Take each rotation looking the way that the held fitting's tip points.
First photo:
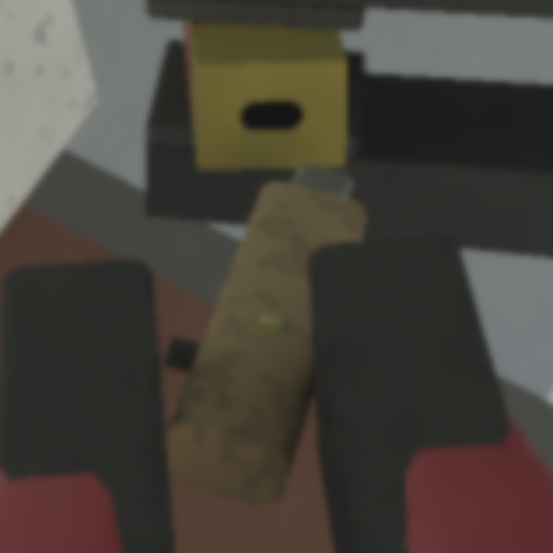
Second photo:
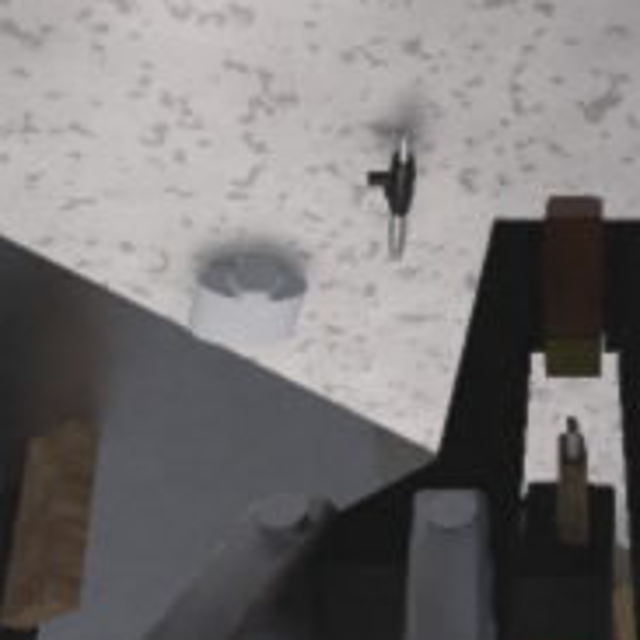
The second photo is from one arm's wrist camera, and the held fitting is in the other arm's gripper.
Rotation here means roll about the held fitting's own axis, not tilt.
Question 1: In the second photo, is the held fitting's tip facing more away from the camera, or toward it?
toward
